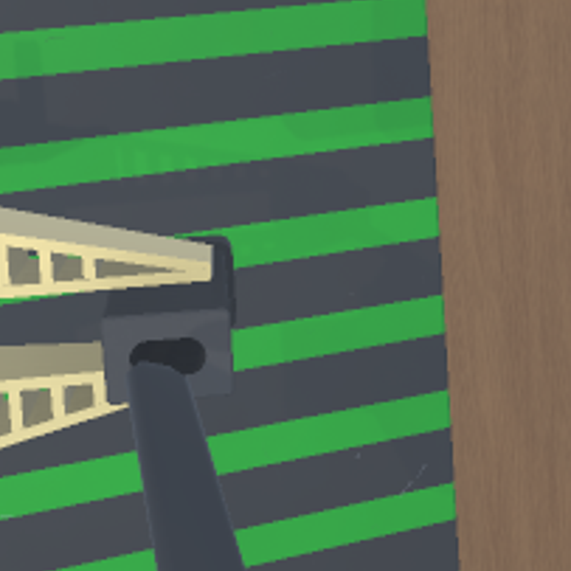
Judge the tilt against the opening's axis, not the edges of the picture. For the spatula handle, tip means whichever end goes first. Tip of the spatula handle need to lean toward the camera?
No

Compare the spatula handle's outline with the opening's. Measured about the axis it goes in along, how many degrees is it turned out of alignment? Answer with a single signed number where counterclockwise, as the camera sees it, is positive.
-19 degrees

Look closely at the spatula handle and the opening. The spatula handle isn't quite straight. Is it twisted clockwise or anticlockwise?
clockwise

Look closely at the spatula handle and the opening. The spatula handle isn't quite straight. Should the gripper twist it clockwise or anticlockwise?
anticlockwise

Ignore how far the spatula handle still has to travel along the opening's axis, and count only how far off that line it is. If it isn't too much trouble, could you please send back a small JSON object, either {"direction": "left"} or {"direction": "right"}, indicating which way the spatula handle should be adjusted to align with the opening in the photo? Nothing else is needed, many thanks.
{"direction": "right"}

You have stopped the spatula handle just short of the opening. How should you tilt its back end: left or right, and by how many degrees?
Left, 8°

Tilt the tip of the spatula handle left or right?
Right

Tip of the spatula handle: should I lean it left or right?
Right.

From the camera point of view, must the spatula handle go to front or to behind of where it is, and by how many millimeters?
To behind, 0.9 mm

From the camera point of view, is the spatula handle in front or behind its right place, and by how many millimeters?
In front, 0.9 mm
